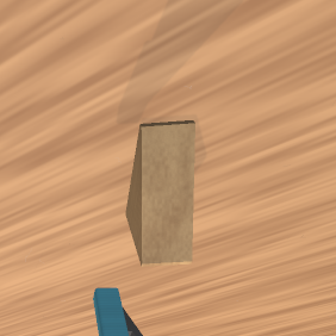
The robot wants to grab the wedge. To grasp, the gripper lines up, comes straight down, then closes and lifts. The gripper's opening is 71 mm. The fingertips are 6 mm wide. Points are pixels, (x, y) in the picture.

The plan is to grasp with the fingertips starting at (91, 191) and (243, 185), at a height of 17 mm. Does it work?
Yes.
